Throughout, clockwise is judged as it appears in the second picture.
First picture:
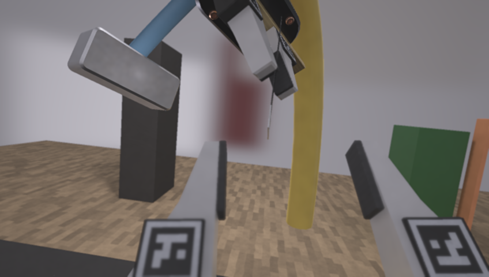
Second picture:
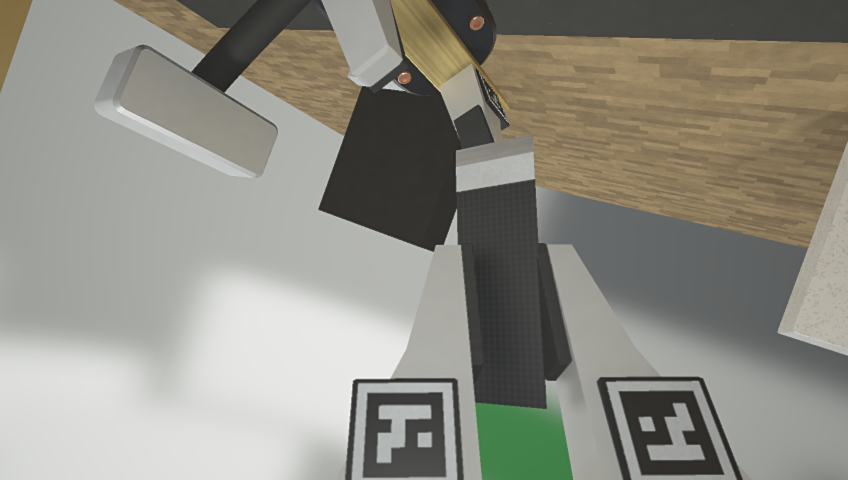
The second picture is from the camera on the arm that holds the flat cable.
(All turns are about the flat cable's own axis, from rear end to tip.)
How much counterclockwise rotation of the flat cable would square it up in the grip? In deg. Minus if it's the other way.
-30
